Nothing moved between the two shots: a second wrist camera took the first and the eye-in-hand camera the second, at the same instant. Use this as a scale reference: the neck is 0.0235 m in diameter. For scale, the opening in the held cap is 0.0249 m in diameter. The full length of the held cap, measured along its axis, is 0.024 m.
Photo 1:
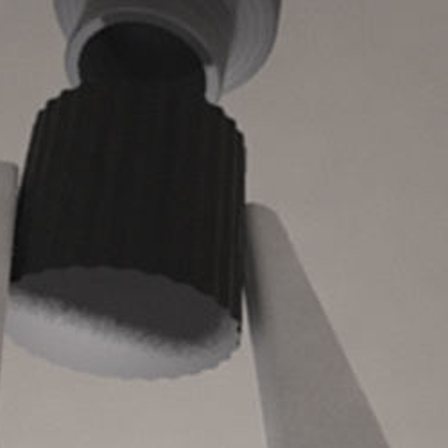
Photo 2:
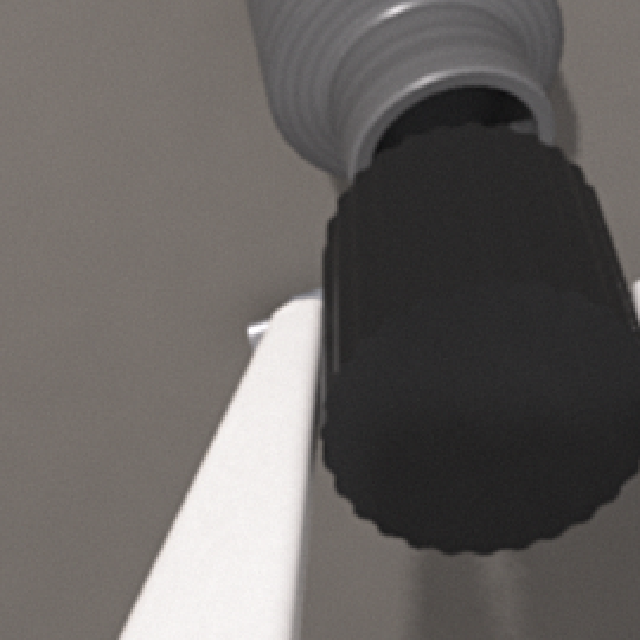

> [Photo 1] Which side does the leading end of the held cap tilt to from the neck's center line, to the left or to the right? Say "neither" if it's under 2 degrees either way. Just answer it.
Left

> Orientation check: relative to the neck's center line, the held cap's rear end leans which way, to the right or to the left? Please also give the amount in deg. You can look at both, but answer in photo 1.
Right, 9 degrees

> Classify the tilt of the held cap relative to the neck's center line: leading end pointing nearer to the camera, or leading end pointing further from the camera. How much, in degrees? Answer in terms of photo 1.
Nearer, 12 degrees

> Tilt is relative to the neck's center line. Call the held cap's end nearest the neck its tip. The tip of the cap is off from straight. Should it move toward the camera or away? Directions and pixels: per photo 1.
away

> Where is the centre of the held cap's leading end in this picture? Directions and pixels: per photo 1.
(138, 143)

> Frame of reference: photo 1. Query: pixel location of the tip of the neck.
(141, 76)

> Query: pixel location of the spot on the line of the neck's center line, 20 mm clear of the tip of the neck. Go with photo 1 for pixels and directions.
(107, 177)

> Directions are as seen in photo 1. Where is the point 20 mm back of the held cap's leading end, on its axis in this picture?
(120, 293)

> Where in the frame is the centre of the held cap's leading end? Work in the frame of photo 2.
(466, 246)

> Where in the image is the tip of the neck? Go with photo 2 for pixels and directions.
(456, 155)

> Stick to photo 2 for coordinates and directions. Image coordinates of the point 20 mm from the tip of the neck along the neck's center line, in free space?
(511, 294)

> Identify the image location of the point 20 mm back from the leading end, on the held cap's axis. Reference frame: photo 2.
(488, 389)

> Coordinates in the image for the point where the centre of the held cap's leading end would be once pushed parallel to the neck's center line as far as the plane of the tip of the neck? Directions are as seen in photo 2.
(434, 161)

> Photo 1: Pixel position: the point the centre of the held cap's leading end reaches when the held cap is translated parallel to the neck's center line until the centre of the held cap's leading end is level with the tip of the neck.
(158, 81)
